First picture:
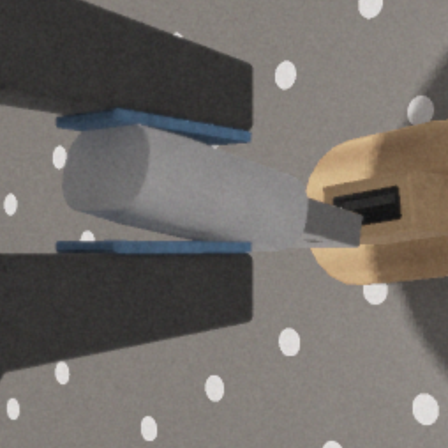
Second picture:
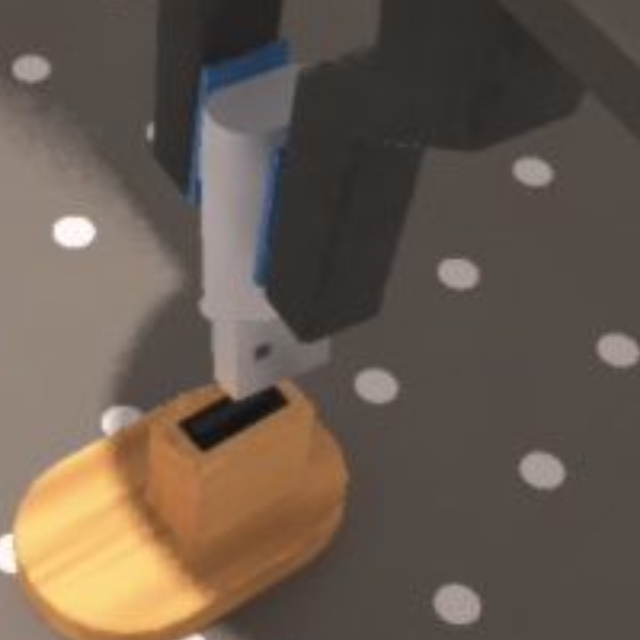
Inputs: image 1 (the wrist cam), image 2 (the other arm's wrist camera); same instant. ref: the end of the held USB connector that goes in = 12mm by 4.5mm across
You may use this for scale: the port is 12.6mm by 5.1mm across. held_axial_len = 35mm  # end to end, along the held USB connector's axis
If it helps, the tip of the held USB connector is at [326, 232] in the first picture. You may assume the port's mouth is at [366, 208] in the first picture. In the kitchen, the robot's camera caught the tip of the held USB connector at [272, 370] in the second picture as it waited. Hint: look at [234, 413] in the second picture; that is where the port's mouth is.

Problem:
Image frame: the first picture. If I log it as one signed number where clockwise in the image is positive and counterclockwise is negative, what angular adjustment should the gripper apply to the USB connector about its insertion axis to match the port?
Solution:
-6°

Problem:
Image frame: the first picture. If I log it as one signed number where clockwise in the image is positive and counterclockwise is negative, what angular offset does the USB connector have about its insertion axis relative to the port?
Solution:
6°

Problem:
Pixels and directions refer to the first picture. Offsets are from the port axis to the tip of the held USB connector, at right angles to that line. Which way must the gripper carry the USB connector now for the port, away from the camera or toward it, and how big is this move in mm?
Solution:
Away from the camera, 1.7 mm.

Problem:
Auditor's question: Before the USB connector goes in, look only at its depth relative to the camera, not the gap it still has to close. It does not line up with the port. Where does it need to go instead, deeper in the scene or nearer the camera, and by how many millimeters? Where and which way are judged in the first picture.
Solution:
Deeper in the scene, 1.7 mm
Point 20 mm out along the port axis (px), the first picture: [272, 201]
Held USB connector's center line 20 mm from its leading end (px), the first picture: [218, 200]
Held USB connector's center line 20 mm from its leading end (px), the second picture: [272, 224]
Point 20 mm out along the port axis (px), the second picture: [248, 295]
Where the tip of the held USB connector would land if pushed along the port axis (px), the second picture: [263, 432]
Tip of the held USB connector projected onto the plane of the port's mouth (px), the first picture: [374, 233]
